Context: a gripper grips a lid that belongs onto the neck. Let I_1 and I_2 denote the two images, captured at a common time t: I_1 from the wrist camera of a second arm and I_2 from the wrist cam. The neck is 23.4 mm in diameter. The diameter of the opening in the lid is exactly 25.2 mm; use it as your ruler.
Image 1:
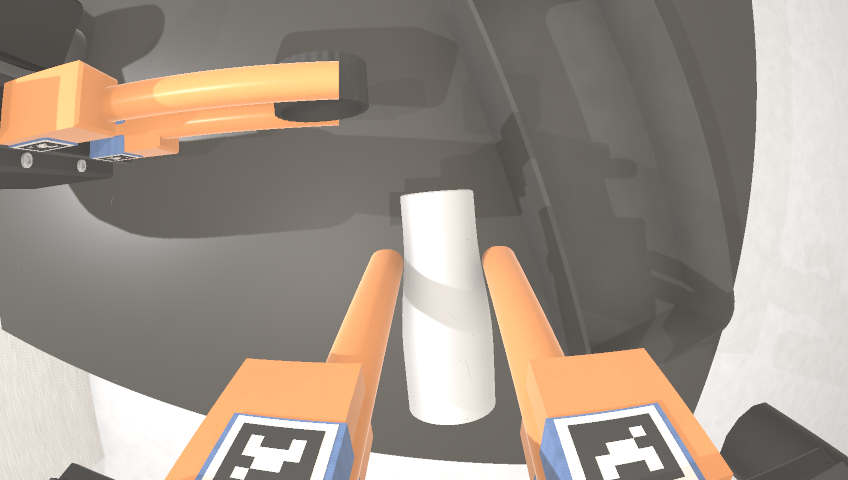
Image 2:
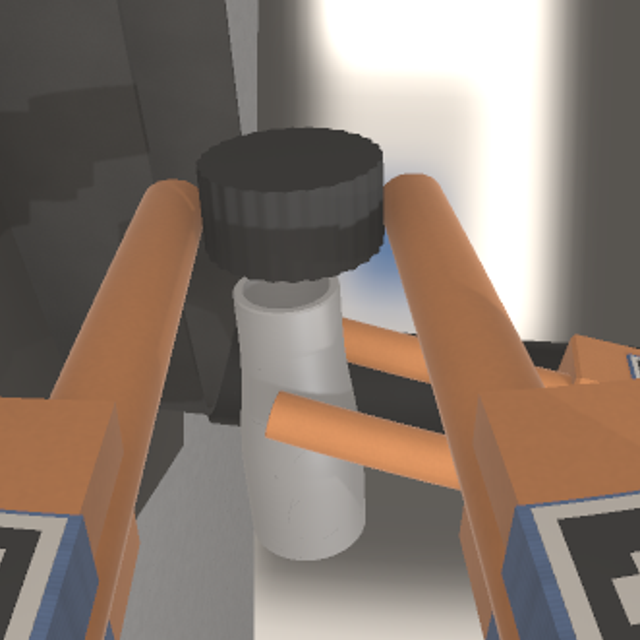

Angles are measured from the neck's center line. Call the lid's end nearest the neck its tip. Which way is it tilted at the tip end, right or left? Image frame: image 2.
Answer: left

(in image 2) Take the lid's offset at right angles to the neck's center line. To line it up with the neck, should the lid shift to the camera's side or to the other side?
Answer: the other side

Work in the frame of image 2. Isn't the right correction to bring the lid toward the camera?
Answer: No

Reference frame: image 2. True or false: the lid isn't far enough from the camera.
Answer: True

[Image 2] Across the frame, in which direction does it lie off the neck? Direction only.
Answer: right
